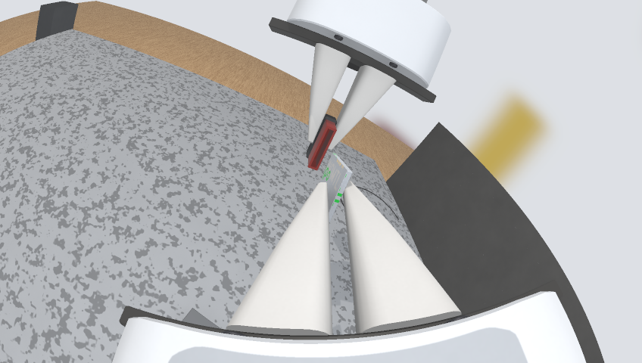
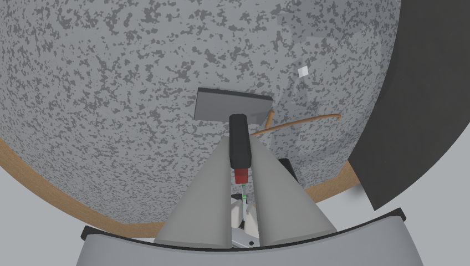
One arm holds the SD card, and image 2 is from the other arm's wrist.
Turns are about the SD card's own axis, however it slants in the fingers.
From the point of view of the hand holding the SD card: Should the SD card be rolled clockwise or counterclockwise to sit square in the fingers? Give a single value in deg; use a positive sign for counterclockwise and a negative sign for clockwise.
+27
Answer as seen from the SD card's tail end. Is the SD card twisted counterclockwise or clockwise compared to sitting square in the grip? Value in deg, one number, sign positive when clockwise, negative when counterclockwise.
+27
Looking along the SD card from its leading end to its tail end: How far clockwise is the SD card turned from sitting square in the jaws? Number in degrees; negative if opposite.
-27
